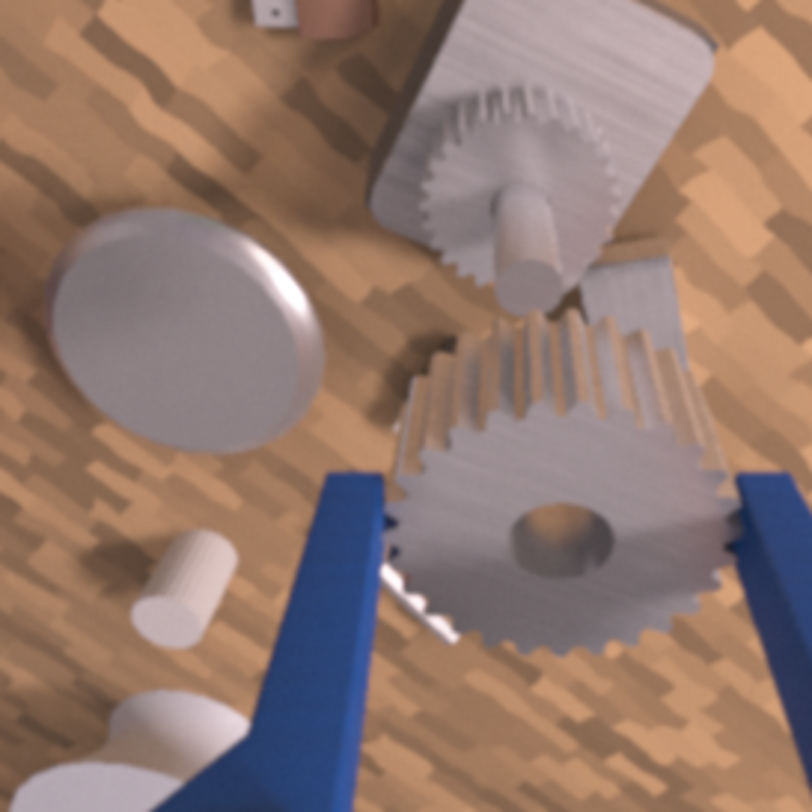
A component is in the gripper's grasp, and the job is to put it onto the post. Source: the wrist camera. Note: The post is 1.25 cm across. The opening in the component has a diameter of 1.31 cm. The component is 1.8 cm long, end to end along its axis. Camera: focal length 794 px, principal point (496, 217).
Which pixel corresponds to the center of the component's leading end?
(553, 438)
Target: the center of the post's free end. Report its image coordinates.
(529, 288)
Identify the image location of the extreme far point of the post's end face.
(532, 316)
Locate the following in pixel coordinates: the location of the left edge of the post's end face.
(495, 292)
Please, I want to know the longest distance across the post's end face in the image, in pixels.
69
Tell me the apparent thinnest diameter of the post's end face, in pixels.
57
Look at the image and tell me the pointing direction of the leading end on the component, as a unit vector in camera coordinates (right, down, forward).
[0.01, -0.45, 0.89]
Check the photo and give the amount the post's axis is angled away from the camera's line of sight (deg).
33
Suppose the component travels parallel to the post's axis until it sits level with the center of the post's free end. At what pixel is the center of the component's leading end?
(536, 297)
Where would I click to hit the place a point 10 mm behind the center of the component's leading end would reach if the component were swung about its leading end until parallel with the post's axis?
(560, 492)
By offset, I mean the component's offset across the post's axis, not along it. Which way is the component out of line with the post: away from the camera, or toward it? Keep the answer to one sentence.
It is out of line away from the camera.
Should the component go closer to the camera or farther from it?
Closer
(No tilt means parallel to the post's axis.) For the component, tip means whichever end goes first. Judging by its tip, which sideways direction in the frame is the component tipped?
Right
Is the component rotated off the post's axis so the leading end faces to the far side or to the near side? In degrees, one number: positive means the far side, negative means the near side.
1
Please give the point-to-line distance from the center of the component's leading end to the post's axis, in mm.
2.2
